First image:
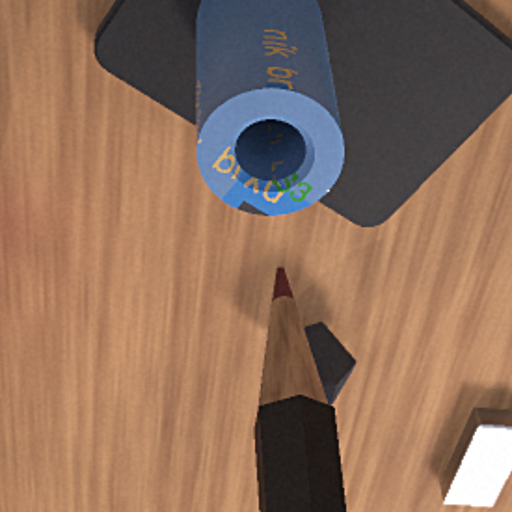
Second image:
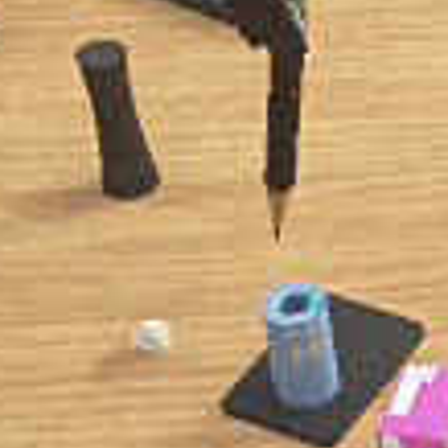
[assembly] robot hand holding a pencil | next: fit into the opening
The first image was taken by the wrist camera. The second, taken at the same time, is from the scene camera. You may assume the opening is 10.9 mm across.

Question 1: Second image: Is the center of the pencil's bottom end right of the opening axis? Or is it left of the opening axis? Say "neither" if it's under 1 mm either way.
Left
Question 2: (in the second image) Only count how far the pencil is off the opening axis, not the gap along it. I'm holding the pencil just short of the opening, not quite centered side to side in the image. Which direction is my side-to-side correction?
Rightward.
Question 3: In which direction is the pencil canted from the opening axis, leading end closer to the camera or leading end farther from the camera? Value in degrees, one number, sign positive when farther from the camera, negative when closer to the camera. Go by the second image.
0
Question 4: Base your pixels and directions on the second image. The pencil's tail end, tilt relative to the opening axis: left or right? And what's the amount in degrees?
10 deg right
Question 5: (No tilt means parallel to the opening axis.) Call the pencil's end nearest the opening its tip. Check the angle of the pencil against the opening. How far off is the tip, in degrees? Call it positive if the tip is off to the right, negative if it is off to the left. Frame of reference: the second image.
-10°
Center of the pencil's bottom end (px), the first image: (280, 269)
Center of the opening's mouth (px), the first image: (271, 155)
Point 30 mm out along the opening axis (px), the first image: (282, 283)
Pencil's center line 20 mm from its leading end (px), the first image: (291, 396)
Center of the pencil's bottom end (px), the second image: (276, 239)
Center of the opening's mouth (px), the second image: (293, 302)
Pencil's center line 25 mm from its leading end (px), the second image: (279, 179)
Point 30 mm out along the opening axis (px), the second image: (281, 236)
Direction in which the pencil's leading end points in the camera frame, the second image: [-0.17, 0.78, 0.60]
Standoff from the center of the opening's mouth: 2.92 cm
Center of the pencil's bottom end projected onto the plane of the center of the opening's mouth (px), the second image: (287, 303)
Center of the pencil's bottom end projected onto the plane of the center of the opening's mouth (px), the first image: (269, 145)
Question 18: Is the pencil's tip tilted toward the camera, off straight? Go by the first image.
Yes.
